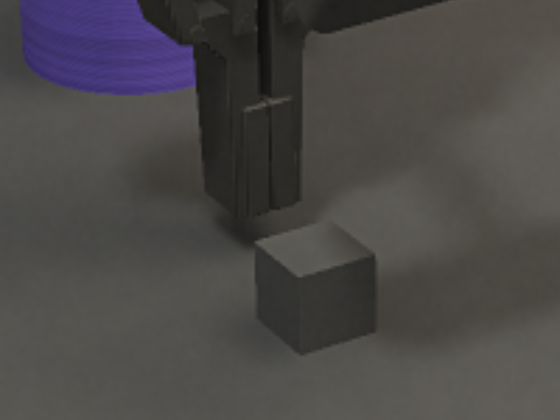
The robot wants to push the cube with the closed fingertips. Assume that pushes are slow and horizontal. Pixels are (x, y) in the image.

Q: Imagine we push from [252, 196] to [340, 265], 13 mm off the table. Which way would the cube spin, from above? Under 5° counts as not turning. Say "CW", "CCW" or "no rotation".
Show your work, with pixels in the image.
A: In the image, it goes mostly right.
The center of mass is at [315, 286].
The push's line passes above the center of mass.
Pushing right, above the center of mass, turns it clockwise.
Answer: CW
